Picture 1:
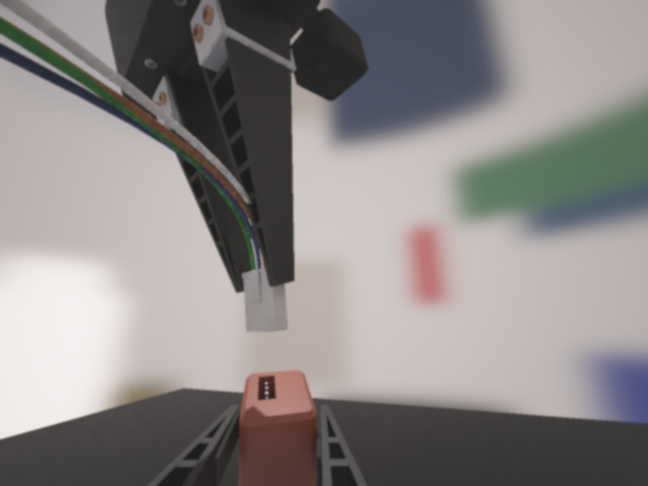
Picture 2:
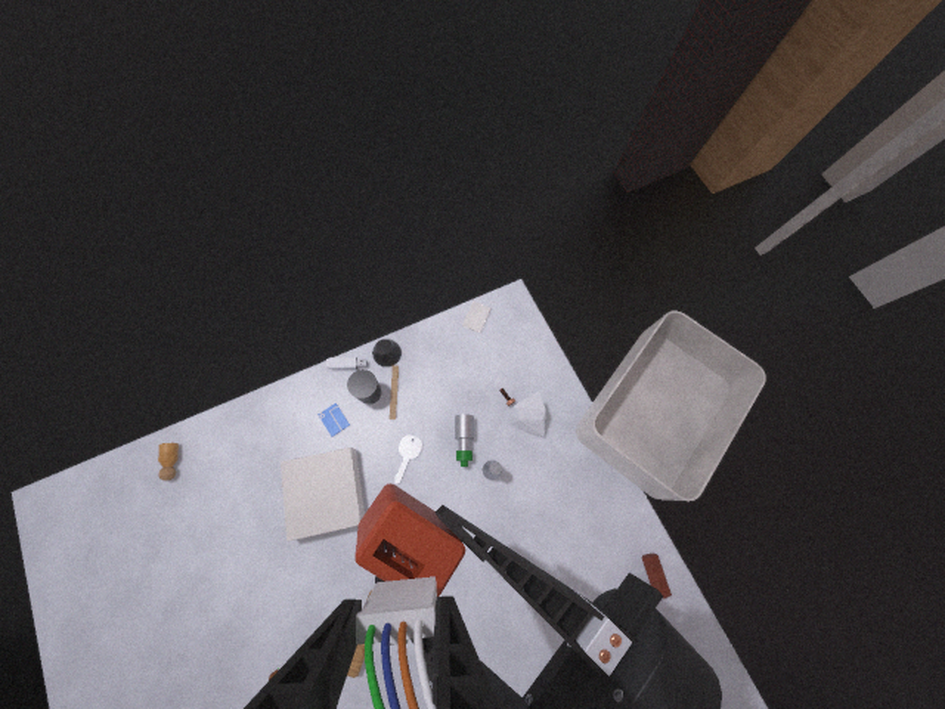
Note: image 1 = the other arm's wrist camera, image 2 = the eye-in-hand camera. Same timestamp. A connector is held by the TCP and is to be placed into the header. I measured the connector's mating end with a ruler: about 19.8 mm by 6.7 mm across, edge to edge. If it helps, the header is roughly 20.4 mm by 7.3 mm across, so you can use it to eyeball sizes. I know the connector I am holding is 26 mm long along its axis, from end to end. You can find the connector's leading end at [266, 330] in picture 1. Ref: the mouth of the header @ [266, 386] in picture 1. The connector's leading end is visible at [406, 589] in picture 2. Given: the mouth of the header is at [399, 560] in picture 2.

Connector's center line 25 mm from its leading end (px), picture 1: [262, 272]
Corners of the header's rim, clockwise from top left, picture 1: [258, 376], [274, 375], [276, 398], [257, 400]
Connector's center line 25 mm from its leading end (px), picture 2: [396, 624]
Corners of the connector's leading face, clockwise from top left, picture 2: [376, 582], [435, 576], [437, 597], [377, 603]
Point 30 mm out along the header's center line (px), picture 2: [406, 594]
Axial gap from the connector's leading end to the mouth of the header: 24.9 mm
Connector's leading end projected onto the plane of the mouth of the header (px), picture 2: [401, 562]
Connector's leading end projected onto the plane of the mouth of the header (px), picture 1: [266, 388]
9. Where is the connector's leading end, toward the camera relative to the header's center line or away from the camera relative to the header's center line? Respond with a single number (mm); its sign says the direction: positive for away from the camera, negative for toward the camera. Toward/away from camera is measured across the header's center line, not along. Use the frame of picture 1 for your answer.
-1.1
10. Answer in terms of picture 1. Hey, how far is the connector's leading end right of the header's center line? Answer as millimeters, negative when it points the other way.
-0.3
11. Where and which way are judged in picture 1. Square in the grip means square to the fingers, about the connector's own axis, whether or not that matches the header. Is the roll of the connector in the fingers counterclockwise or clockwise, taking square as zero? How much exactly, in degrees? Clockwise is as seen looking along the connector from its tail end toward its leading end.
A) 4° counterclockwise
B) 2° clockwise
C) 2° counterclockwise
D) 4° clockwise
A
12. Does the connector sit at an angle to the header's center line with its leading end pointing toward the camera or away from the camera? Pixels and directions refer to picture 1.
Toward
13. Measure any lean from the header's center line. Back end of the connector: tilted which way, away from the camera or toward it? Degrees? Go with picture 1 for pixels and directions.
Away from the camera, 12°
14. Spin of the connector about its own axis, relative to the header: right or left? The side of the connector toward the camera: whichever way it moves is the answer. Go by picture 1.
Right
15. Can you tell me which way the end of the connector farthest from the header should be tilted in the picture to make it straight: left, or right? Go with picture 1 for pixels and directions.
Right
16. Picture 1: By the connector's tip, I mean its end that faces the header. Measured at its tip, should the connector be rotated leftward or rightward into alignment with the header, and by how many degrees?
Leftward, 4°
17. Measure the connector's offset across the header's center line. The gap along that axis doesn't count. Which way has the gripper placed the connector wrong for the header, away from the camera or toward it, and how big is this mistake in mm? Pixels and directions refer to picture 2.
Away from the camera, 1.1 mm.
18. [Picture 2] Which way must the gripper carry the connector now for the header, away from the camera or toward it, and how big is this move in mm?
Toward the camera, 1.1 mm.
